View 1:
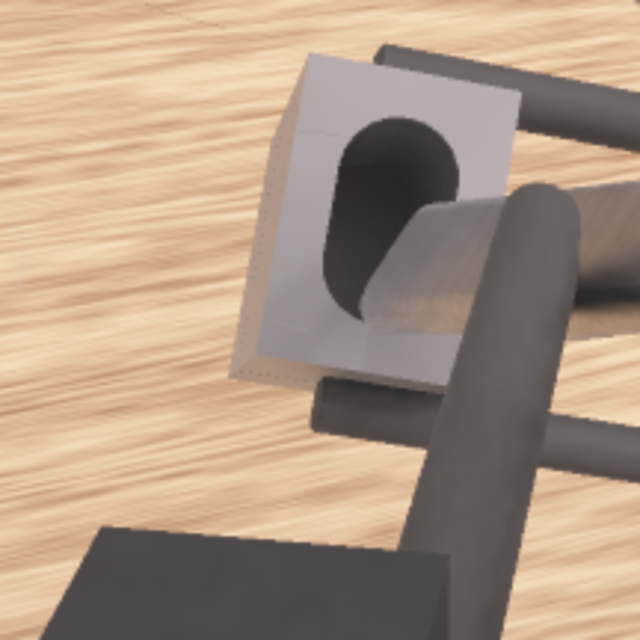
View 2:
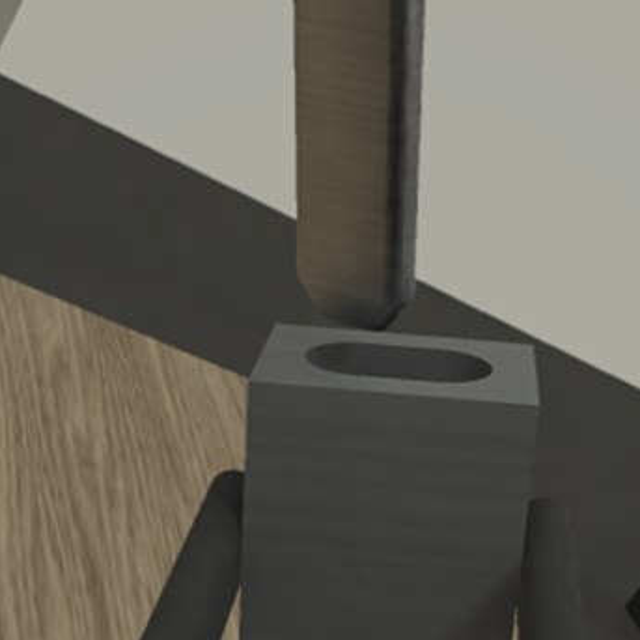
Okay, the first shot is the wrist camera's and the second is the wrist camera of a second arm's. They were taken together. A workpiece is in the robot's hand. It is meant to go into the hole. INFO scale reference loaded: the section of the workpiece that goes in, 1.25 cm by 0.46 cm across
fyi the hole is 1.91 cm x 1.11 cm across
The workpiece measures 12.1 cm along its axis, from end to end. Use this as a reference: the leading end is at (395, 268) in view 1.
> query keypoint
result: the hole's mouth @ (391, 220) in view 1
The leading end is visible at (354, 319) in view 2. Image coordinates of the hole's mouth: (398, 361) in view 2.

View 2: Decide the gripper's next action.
Swing the workpiece's tail end 2 deg right and 12 deg away from the camera, pivoting on its leading end. Roll it 24 deg counterclockwise, as seen from its tail end. Move the workpiece 5 mm right. Then push it straight in.

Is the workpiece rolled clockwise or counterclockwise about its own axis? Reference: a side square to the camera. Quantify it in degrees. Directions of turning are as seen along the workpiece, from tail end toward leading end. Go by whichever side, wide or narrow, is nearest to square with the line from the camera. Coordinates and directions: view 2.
clockwise, 29 deg
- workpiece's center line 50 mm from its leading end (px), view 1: (627, 258)
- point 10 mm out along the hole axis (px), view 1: (404, 208)
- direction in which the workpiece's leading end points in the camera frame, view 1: [-0.40, 0.08, 0.91]
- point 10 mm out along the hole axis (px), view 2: (406, 265)
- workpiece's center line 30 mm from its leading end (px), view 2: (358, 17)
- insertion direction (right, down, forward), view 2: [-0.06, 0.93, 0.37]
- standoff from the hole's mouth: 4 mm
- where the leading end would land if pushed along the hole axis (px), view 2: (352, 359)
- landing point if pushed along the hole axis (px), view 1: (390, 272)

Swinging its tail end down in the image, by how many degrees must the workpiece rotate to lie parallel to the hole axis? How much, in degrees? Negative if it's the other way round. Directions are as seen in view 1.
-4
